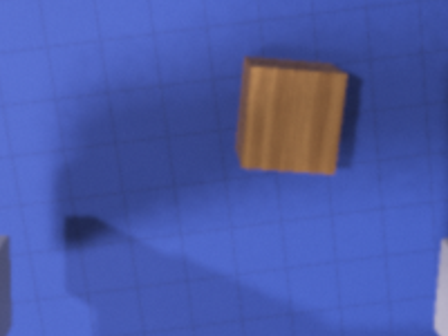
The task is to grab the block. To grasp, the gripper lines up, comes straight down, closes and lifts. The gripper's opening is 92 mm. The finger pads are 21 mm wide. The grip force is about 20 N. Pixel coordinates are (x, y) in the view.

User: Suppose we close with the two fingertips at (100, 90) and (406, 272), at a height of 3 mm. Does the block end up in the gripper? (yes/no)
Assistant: no
